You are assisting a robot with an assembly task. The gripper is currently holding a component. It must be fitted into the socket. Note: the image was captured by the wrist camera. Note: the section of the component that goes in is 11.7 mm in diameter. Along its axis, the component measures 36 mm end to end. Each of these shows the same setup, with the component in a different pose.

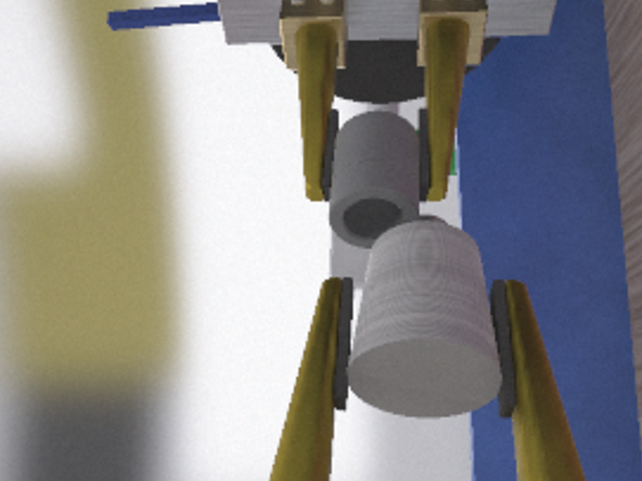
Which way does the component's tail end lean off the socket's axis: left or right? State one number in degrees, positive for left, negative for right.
1
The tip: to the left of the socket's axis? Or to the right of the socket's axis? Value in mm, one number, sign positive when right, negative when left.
10.6
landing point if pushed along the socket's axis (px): (424,222)

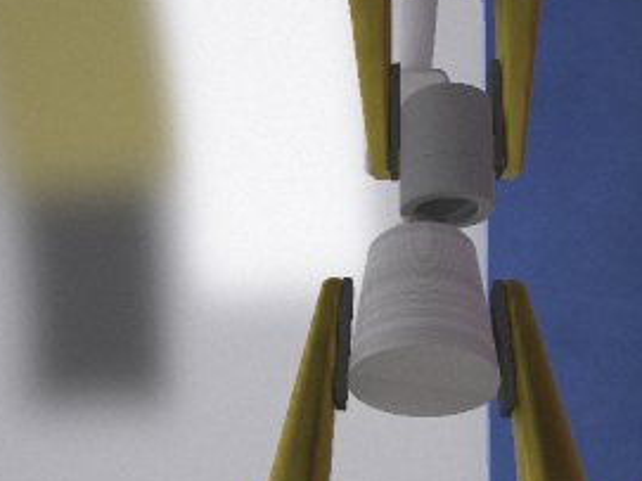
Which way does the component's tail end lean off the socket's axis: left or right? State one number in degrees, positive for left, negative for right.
-1
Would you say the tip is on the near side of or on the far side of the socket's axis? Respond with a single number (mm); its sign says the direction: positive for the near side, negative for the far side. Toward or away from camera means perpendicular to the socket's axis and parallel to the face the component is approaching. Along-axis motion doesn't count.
-1.3
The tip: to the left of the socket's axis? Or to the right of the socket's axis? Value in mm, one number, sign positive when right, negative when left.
-5.3
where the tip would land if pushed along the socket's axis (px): (420,215)
